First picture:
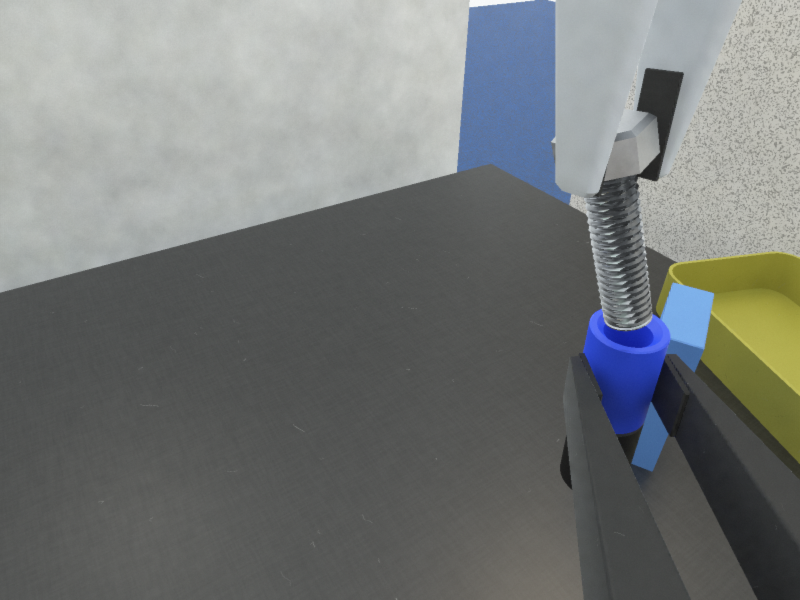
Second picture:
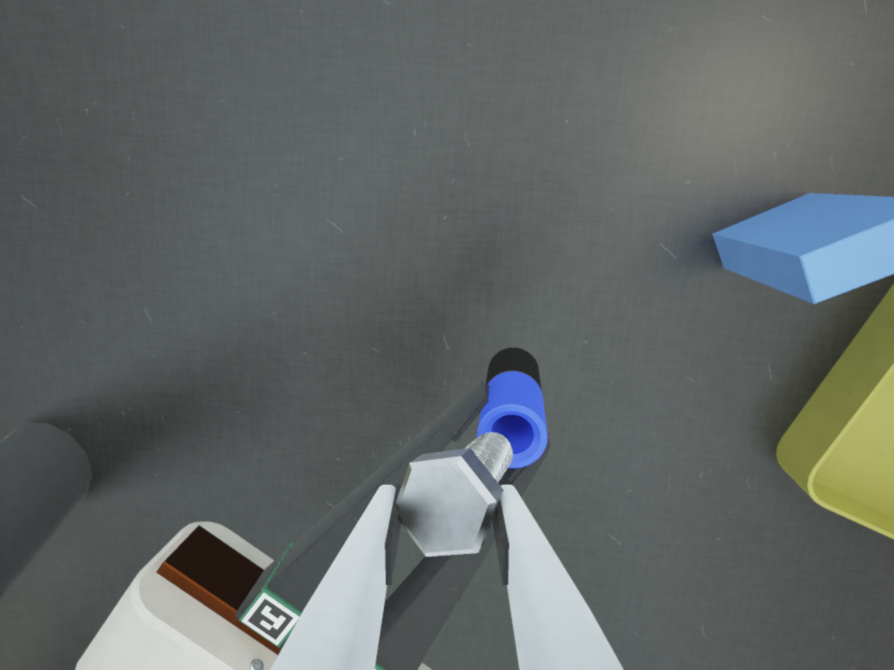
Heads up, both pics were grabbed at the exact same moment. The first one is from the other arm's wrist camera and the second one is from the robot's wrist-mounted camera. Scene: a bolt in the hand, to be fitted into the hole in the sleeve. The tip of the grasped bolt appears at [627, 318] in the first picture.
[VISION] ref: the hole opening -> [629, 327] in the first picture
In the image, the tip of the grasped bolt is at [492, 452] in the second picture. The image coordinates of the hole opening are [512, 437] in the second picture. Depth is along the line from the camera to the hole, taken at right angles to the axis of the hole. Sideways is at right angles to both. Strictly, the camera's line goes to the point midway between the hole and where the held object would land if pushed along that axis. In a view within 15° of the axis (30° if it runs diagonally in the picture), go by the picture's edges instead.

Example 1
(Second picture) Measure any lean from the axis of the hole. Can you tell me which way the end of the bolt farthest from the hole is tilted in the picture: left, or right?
Left
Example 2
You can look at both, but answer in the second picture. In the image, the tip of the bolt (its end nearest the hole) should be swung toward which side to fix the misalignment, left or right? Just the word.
left
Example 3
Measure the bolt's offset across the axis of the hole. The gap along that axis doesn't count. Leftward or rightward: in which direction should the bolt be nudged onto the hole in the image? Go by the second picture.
Rightward
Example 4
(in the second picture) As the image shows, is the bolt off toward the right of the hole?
No
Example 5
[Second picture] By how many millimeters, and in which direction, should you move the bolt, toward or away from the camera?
2 mm toward the camera
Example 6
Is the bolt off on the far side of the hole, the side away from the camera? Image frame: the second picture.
Yes
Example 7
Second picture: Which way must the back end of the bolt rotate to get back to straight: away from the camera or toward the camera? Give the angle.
Away from the camera, 13.7°
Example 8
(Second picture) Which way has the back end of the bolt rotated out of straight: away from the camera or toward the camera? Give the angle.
Toward the camera, 13.7°
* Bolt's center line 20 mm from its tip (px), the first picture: [618, 250]
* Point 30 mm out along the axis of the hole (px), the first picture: [655, 228]
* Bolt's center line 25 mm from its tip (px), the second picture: [472, 474]
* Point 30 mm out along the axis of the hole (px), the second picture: [511, 491]
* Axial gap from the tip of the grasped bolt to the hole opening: 7 mm
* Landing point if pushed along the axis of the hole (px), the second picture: [493, 441]
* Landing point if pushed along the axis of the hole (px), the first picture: [622, 338]
